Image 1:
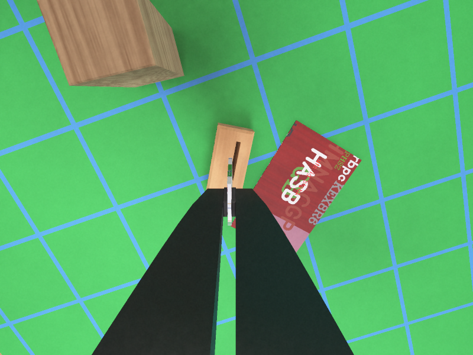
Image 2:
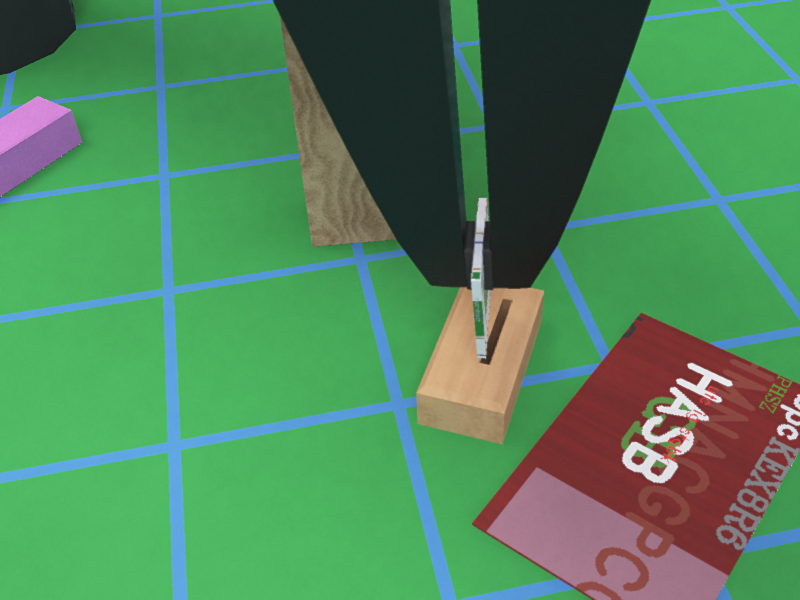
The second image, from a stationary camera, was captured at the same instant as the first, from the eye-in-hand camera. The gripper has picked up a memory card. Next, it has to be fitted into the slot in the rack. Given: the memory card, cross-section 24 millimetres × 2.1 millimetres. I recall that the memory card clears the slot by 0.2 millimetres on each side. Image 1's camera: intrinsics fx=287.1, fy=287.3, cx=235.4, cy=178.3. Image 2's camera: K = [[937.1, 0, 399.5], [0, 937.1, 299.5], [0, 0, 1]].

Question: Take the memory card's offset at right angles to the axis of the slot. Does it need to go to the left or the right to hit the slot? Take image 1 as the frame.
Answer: right
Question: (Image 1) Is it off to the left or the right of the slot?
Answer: left
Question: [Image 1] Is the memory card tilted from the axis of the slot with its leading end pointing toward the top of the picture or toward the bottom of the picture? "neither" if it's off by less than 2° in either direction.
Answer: Up
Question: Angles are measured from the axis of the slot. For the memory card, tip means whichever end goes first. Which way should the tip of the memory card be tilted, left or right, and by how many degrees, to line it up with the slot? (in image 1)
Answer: Left, 3 degrees
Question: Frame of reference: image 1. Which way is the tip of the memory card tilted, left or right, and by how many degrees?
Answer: Right, 3 degrees
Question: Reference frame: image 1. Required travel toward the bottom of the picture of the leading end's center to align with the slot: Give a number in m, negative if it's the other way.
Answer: -0.0064
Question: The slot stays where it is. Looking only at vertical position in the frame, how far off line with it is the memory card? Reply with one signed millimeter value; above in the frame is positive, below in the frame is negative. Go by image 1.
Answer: -6.4 mm
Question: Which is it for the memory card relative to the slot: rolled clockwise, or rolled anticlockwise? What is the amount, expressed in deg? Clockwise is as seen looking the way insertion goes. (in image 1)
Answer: 11° anticlockwise
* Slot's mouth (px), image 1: [234, 161]
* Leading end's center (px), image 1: [230, 176]
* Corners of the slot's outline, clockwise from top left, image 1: [236, 141], [240, 142], [233, 180], [228, 179]
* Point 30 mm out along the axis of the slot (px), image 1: [237, 175]
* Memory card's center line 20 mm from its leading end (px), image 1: [229, 193]
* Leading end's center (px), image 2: [484, 318]
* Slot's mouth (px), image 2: [496, 329]
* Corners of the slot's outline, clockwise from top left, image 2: [503, 297], [512, 299], [489, 364], [479, 362]
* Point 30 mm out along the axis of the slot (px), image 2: [500, 244]
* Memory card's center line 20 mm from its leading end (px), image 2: [481, 269]
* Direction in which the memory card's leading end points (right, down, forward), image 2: [0.11, 0.58, 0.80]
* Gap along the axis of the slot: 0.0107 m
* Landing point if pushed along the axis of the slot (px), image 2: [483, 346]
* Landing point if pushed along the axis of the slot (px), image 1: [230, 171]
